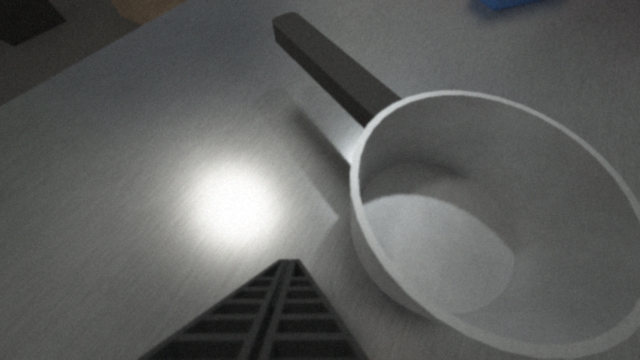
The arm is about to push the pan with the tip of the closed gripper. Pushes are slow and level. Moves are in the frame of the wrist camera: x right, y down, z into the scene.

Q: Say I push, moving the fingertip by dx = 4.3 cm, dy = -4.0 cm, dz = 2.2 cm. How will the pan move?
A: It slides, and turns clockwise by about 10° (seen from above).
